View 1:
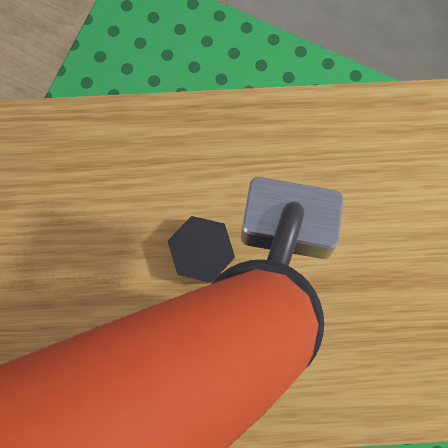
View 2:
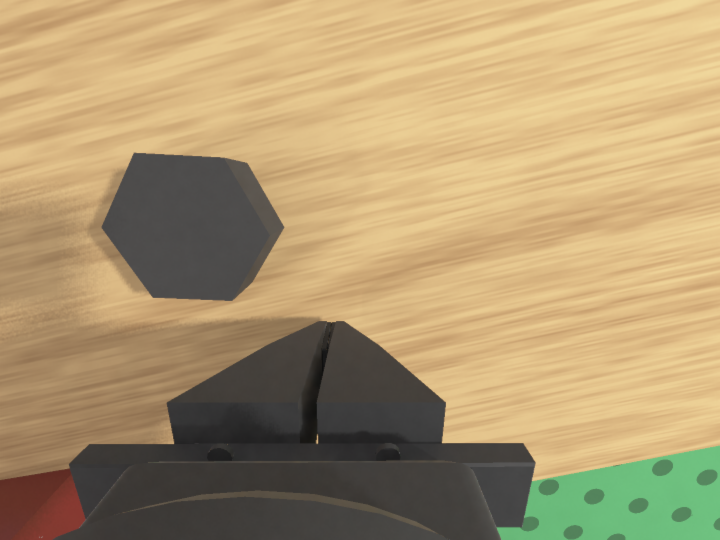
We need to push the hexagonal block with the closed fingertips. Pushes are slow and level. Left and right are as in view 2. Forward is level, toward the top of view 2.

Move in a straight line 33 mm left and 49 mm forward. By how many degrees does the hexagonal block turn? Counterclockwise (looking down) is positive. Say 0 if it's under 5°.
31
